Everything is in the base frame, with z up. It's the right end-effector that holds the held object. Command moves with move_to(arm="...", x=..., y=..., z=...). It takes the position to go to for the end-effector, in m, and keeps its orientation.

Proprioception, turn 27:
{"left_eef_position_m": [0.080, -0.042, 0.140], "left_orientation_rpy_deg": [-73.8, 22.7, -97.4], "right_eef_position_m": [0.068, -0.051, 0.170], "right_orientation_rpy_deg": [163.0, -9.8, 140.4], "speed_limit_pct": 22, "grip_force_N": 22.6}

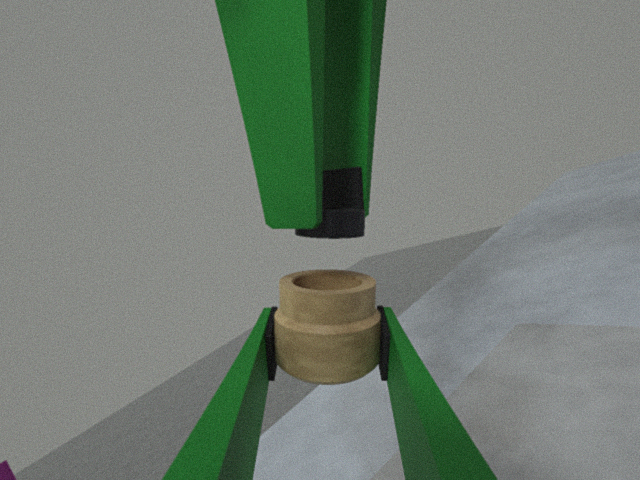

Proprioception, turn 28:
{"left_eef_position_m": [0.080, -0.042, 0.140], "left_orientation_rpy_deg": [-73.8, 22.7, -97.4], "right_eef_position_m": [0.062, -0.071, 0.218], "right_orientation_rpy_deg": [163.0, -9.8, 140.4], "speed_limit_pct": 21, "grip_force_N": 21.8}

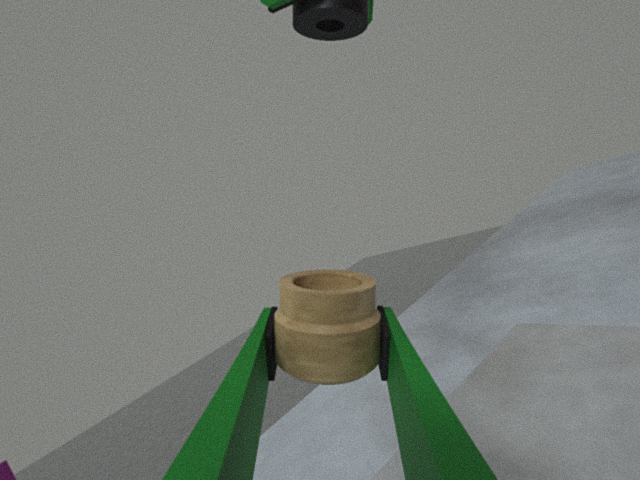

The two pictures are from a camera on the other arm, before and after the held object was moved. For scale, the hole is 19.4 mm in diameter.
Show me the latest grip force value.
21.8 N
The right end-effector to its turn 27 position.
move_to(arm="right", x=0.068, y=-0.051, z=0.170)
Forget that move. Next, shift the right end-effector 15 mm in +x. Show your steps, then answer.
Now at [0.062, -0.071, 0.218]
Move by [0.015, 0.000, 0.000]
x: 0.062 + 0.015 = 0.077
y: -0.071 + 0.000 = -0.071
z: 0.218 + 0.000 = 0.218
Final answer: move_to(arm="right", x=0.077, y=-0.071, z=0.218)
